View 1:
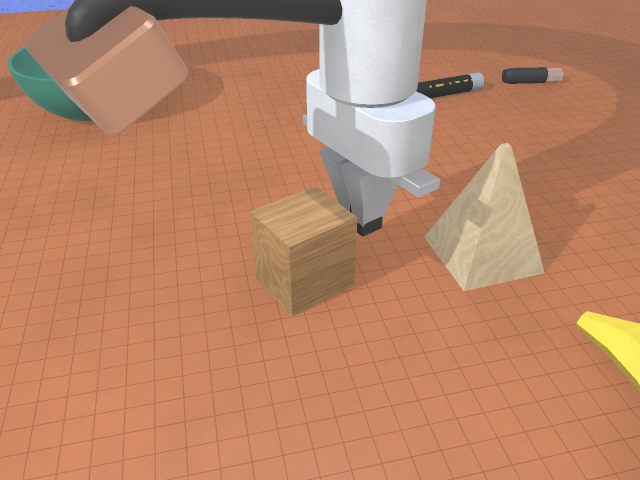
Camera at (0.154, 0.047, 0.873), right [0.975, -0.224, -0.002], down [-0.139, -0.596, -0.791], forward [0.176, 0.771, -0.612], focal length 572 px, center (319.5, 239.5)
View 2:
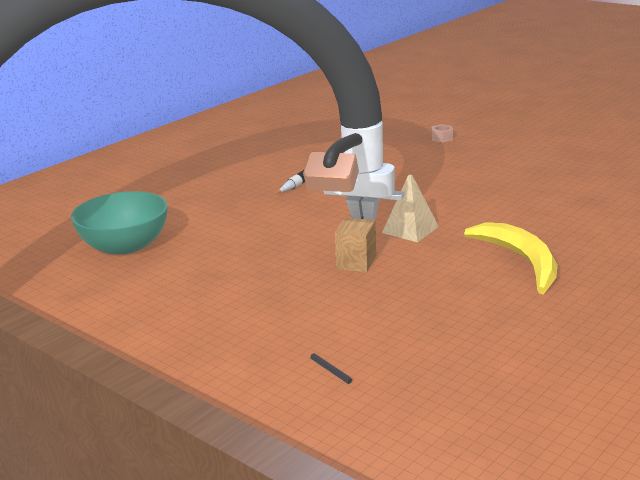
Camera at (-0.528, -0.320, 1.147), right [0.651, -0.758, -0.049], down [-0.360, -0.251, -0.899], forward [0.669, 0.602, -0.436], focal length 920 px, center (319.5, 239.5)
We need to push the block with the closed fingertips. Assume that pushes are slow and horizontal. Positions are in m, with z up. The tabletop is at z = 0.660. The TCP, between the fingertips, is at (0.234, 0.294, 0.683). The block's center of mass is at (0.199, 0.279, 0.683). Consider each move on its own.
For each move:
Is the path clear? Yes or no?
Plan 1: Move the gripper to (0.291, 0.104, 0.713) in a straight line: Yes
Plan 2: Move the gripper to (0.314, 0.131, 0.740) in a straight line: Yes
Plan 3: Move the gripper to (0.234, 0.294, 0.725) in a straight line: Yes
